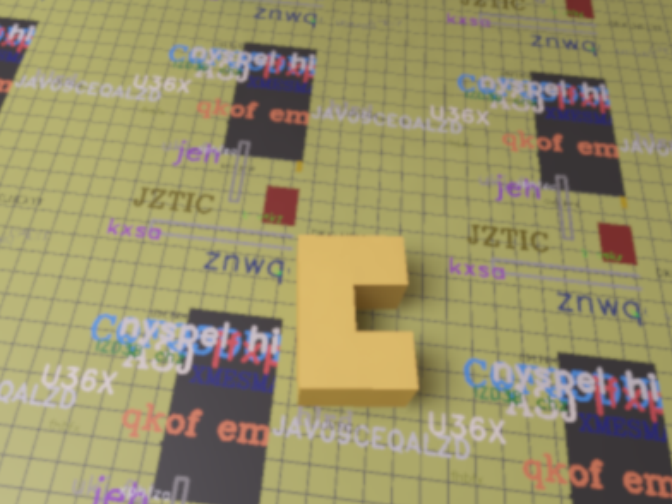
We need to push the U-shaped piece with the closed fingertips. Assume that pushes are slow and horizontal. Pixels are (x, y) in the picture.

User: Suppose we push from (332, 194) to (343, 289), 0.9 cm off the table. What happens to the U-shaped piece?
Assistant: It slides along with almost no turn.
